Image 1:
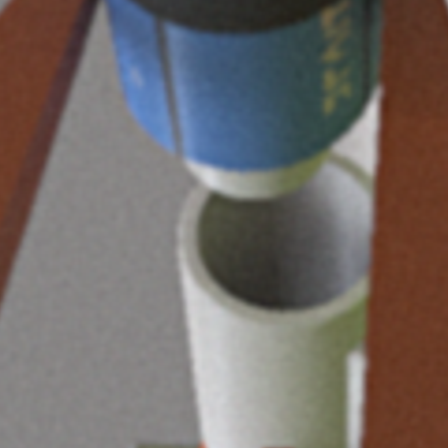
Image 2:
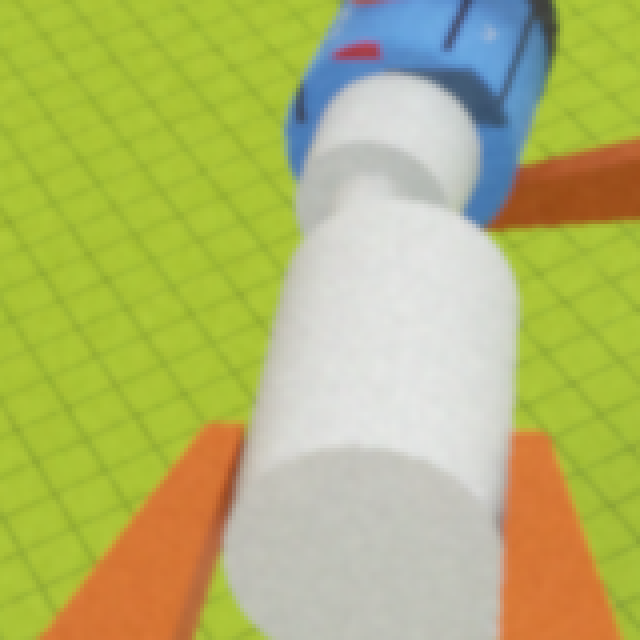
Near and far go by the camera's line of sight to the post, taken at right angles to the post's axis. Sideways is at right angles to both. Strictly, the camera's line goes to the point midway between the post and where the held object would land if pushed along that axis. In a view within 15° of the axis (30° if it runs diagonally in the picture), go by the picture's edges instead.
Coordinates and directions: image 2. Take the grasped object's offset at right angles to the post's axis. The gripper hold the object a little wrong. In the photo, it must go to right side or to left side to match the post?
Left side

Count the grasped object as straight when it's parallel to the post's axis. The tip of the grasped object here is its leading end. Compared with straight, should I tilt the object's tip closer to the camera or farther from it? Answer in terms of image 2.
Closer to the camera.

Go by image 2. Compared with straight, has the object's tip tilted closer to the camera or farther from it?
Farther from the camera.

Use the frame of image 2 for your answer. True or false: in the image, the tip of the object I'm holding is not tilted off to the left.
False

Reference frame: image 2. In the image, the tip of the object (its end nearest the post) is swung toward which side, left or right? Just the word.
left
